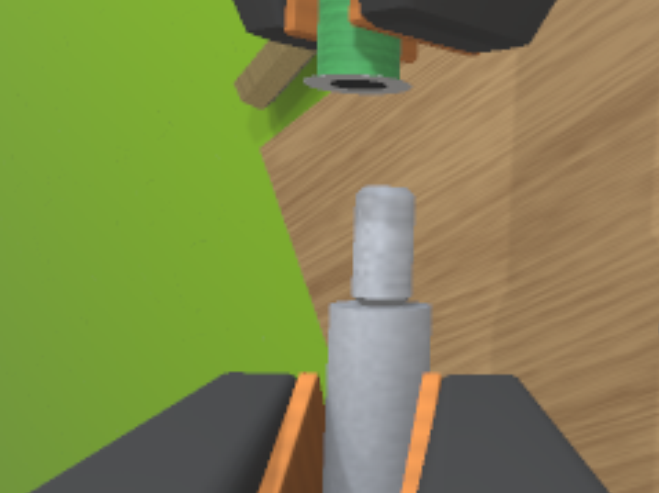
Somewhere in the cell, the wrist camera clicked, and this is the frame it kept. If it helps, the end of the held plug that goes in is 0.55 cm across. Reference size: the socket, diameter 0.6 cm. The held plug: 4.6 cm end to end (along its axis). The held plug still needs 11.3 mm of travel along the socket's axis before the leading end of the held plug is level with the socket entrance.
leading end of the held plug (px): (385, 187)
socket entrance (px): (358, 84)
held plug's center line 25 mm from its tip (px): (375, 456)
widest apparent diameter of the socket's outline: 58 px
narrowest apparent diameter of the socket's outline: 11 px
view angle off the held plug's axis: 88°
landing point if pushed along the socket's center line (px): (388, 67)
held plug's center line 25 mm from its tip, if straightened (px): (380, 458)
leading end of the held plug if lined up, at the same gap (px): (356, 192)
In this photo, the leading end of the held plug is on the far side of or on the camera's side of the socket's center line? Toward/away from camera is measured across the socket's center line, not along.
camera's side
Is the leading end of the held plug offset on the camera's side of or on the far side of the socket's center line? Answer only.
camera's side
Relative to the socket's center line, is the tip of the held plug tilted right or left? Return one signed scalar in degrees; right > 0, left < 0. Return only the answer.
1
